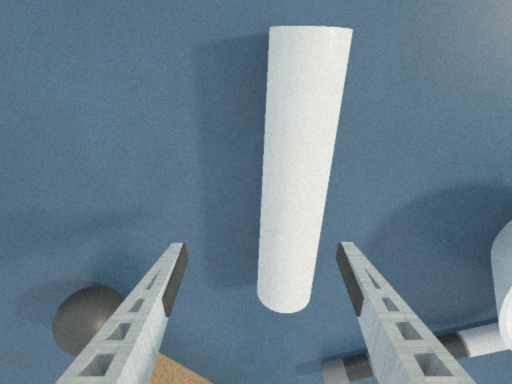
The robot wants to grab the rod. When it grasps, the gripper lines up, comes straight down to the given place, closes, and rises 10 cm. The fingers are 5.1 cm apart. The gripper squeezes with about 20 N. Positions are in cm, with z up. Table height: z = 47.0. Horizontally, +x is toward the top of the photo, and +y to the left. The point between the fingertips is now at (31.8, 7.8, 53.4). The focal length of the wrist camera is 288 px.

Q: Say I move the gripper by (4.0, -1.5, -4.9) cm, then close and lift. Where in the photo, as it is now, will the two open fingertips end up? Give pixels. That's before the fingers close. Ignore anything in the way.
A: (237, 107) and (355, 105)

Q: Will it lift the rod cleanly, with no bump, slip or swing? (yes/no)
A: yes
